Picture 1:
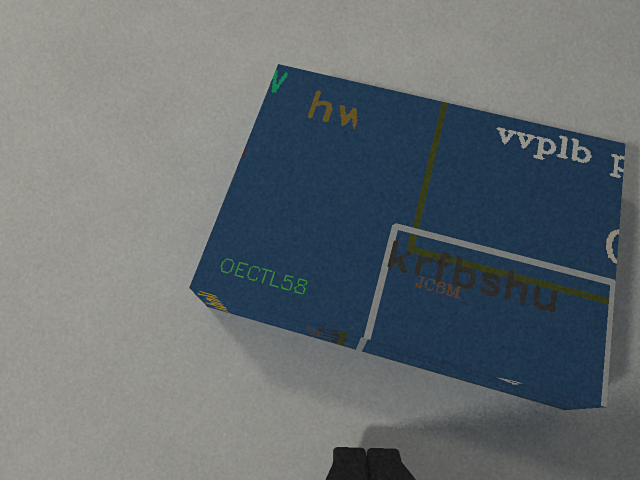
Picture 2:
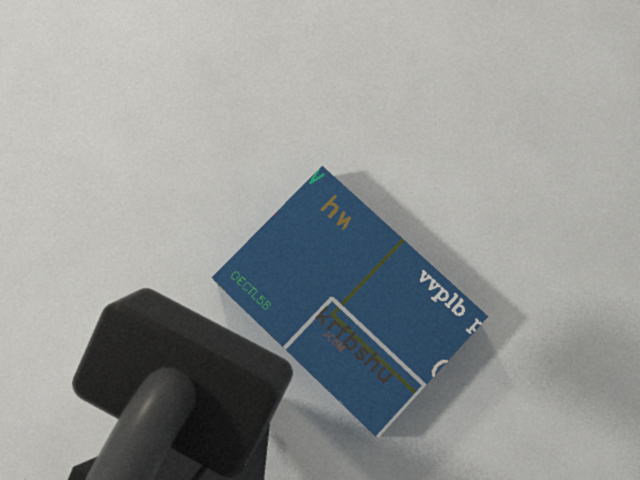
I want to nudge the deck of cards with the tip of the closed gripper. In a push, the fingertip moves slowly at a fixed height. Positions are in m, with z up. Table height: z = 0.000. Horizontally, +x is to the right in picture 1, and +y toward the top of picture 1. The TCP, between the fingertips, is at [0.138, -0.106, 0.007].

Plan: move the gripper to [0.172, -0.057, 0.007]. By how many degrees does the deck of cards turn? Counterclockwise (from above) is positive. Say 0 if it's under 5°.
29
